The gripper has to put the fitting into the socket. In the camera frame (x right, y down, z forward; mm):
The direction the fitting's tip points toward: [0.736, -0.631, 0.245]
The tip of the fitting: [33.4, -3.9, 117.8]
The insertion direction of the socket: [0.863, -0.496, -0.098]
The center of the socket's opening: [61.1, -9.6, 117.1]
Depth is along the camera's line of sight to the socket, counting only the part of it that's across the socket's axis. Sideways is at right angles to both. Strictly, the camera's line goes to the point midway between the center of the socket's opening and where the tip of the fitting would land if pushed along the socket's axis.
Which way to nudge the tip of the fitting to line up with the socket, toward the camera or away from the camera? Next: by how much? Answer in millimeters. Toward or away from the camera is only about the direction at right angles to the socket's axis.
away, 3.1 mm

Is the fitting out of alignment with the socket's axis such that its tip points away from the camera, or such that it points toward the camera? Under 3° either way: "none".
away

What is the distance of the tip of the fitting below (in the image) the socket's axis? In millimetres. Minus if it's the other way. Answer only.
-8.4

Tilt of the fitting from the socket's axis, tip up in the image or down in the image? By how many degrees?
up, 13°
